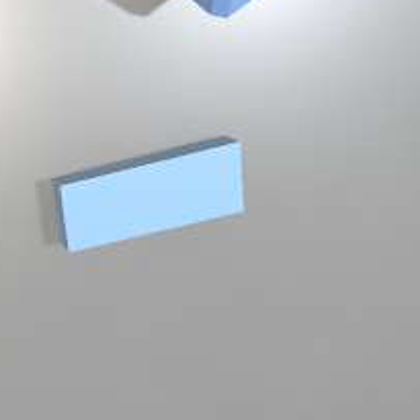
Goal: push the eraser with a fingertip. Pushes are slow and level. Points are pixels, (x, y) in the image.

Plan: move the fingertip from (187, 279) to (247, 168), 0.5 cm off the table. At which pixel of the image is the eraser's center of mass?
(146, 194)

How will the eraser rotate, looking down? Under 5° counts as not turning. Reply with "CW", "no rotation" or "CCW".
CCW
